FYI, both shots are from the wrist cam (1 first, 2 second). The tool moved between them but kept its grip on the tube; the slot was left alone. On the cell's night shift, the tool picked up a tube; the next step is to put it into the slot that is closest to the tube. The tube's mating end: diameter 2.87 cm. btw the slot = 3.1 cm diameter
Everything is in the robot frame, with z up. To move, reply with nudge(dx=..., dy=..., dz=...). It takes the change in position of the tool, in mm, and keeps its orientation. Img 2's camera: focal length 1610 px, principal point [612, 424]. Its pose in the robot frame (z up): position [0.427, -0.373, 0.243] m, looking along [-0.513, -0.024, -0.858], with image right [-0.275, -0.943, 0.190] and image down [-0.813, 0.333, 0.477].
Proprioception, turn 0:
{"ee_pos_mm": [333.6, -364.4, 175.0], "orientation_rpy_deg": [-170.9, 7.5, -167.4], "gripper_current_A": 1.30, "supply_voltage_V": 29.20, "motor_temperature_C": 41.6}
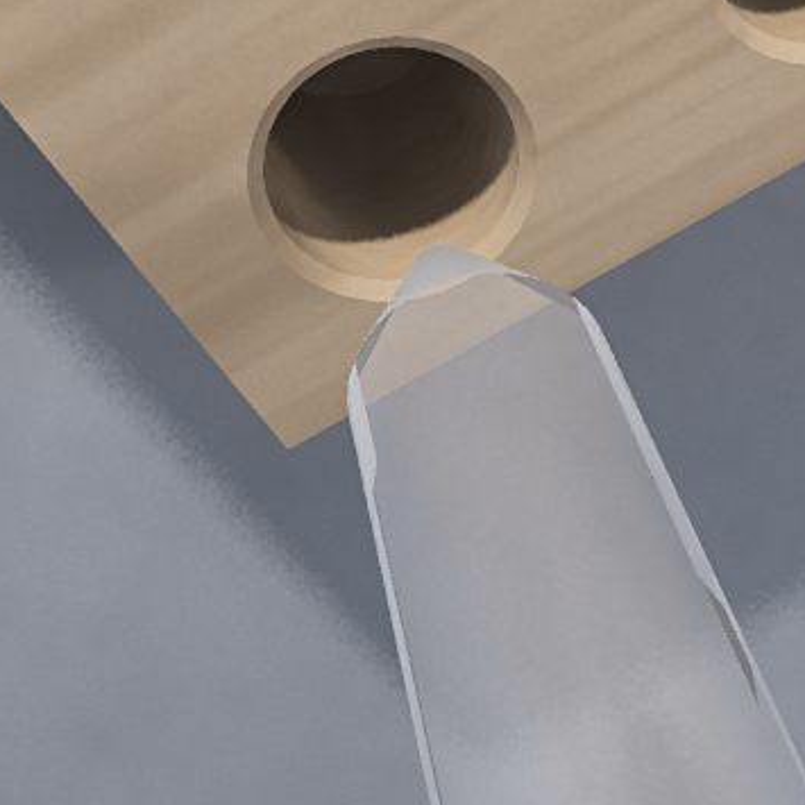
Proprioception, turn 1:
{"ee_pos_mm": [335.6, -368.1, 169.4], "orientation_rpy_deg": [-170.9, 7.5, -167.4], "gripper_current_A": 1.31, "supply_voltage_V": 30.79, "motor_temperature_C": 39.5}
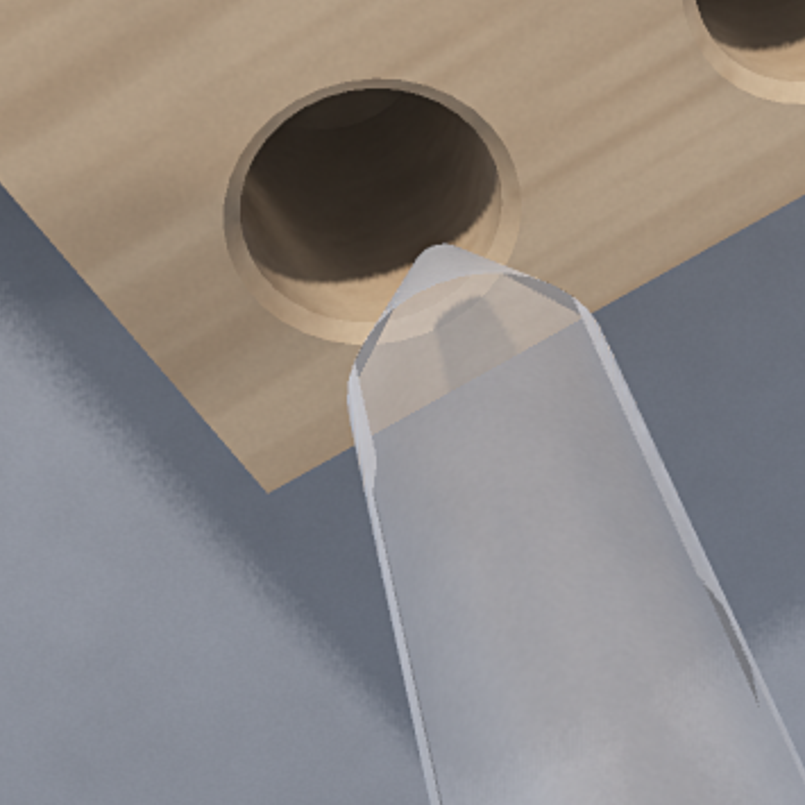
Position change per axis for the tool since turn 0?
[2.0, -3.7, -5.6]

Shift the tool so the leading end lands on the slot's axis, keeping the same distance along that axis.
nudge(dx=7.7, dy=5.2, dz=1.1)
